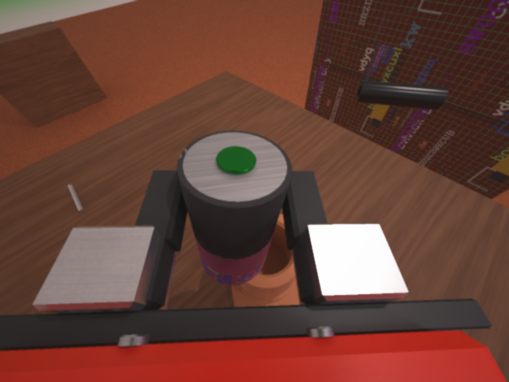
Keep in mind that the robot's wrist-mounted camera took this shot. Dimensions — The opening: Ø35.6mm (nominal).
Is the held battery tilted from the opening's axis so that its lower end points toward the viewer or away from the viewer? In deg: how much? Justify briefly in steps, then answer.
Lower end at (233, 251)
50 mm back along its center line: (235, 186)
If it were straight, that would be at (213, 199)
The difference has a component of 10.6 px away from the viewer
At about 2.52 px/mm, that's 10.6 / 2.52 = 4.2 mm
Its tail end leans asin(4.2 / 50) = 5° that way, so its lower end points toward the viewer
So: toward, 5°

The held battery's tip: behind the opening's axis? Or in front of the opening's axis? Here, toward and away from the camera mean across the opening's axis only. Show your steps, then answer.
Lower end at (233, 251), opening at (265, 245)
Gap along the axis ≈ 24.4 mm
Pushed straight in, it lands at (238, 264)
Its miss has a component of 14.1 px toward the viewer
Scale that way ≈ 1.58 px/mm
Offset = 14.1 / 1.58 = 8.9 mm
So: in front

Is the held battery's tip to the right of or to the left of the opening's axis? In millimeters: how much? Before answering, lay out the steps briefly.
Lower end at (233, 251), opening at (265, 245)
Gap along the axis ≈ 24.4 mm
Pushed straight in, it lands at (238, 264)
Its miss has a component of 29.5 px to the left
Scale that way ≈ 1.59 px/mm
Offset = 29.5 / 1.59 = 18.6 mm
So: left, 18.6 mm

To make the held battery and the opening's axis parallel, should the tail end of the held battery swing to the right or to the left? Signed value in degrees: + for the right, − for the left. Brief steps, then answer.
Lower end at (233, 251)
50 mm back along its center line: (235, 186)
If it were straight, that would be at (213, 199)
The difference has a component of 23.5 px to the right
At about 3.12 px/mm, that's 23.5 / 3.12 = 7.5 mm
Its tail end leans asin(7.5 / 50) = 9° that way, so its lower end points to the left
So: -9

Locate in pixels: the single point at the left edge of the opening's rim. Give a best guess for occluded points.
(238, 250)

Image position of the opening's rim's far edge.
(260, 220)

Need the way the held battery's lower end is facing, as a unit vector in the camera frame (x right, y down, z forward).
[-0.09, 0.66, 0.75]

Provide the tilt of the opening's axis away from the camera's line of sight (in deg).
20°

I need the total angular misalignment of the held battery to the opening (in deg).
10°
